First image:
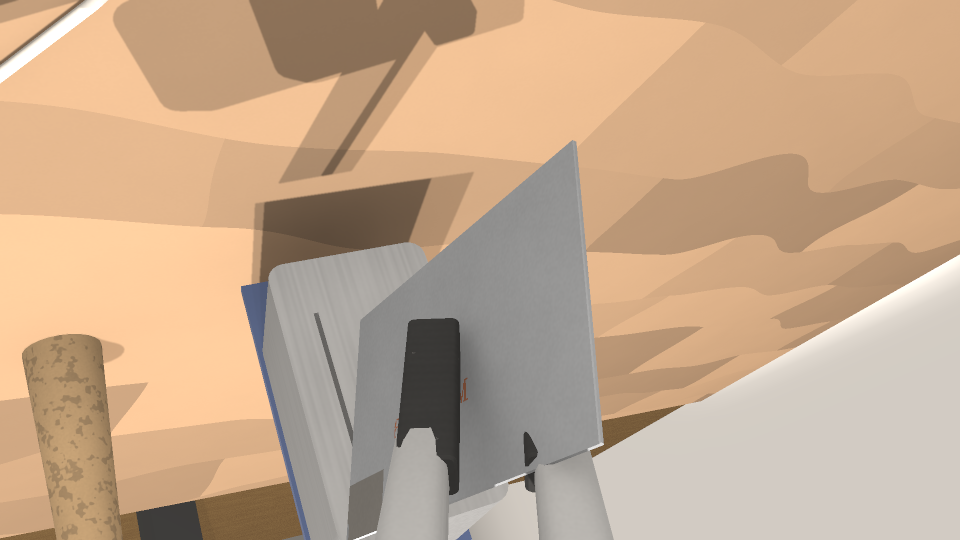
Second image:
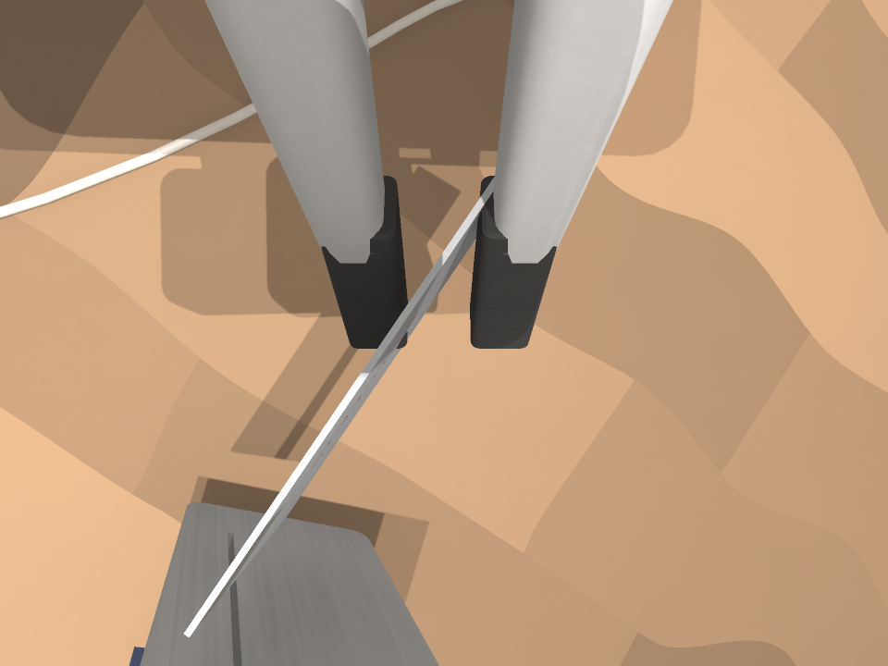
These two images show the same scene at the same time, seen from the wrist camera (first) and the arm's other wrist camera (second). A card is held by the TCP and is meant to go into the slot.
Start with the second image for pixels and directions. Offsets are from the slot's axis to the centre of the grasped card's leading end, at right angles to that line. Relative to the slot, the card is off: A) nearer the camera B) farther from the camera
A
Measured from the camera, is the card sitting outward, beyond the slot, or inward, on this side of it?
Inward
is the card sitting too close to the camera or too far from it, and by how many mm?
too close to the camera, 6.9 mm
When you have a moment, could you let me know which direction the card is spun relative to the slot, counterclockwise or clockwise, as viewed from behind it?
Clockwise
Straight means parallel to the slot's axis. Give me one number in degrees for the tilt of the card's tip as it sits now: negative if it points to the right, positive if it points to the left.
+17°
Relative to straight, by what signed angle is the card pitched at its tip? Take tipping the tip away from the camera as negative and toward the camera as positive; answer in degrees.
-4°
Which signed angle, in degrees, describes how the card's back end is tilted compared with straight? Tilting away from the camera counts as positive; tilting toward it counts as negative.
-4°
